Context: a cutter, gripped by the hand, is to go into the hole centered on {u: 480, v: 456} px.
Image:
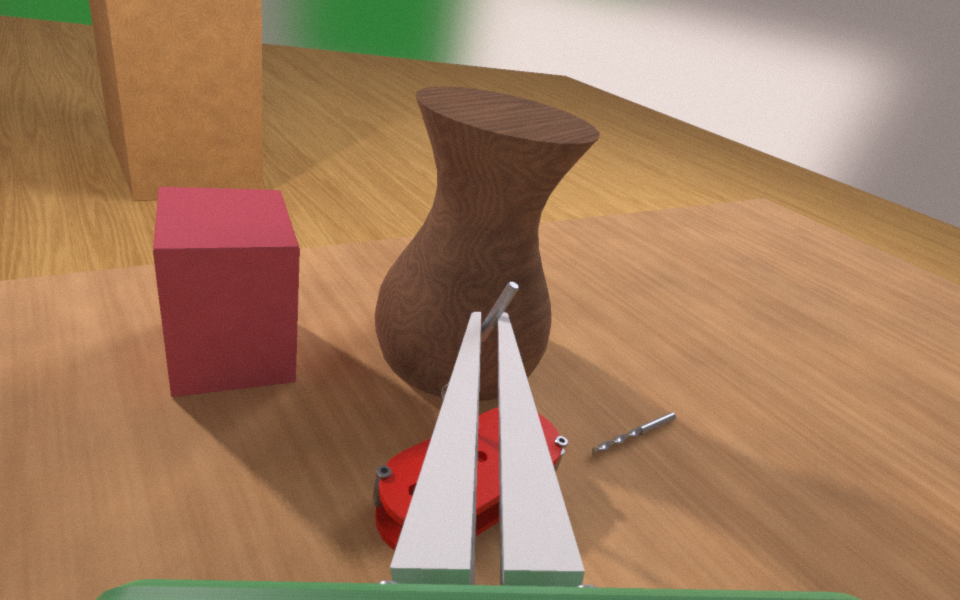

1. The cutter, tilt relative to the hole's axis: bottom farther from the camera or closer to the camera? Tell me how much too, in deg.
0°
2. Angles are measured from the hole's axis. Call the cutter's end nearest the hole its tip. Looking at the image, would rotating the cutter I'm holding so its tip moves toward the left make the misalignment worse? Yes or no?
Yes
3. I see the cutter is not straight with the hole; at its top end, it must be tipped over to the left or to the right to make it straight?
It must be tipped to the left.
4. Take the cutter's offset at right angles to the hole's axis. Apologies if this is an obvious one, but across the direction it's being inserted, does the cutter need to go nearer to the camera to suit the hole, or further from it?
nearer
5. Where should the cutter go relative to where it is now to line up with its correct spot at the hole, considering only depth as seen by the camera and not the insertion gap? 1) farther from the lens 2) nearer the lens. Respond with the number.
2
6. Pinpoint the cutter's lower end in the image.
x=443, y=395
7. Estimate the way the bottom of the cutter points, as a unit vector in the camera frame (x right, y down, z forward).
[-0.45, 0.74, 0.50]
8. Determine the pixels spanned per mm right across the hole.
2.7
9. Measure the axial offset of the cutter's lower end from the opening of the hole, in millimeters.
9.0 mm
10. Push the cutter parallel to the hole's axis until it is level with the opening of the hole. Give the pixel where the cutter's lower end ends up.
x=439, y=412
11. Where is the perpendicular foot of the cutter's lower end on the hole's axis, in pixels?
x=485, y=439
